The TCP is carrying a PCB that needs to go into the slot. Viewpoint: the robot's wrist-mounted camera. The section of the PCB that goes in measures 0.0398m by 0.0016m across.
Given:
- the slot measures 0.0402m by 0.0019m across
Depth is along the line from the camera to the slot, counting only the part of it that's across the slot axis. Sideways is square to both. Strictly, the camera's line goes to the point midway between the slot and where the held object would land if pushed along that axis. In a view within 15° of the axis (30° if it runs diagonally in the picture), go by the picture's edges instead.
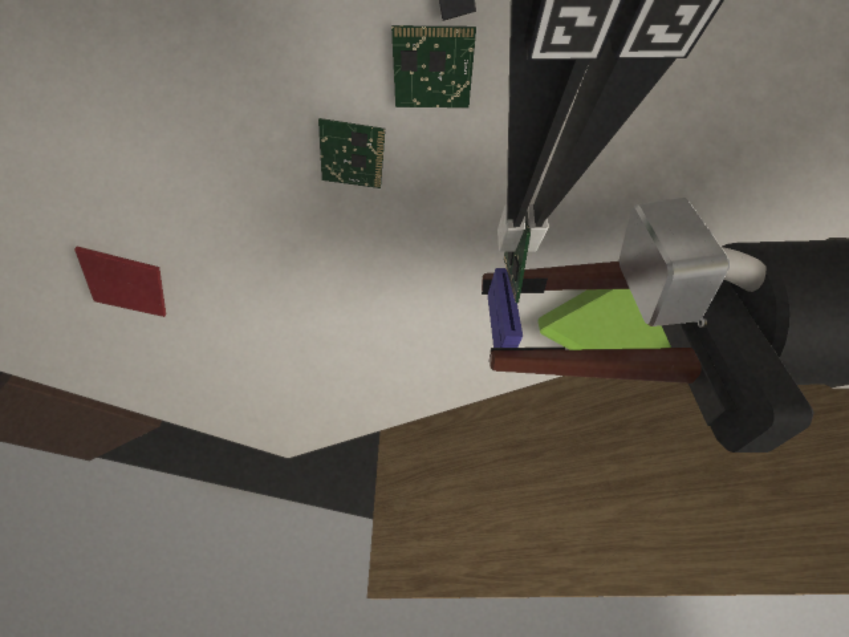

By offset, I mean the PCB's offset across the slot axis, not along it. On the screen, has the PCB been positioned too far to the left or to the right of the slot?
It has been positioned too far to the left.

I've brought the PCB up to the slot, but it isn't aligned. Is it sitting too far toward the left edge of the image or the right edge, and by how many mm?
The left edge, 2.2 mm

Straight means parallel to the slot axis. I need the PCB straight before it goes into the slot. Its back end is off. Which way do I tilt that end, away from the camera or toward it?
Toward the camera.

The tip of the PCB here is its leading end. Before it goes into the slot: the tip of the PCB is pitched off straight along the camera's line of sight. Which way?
Toward the lens

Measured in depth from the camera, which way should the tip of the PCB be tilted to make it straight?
Away from the camera

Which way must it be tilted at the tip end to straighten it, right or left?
left

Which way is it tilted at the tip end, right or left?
right

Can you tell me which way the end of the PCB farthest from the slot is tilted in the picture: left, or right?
Left

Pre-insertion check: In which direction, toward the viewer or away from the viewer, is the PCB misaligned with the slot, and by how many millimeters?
Away from the viewer, 8.4 mm
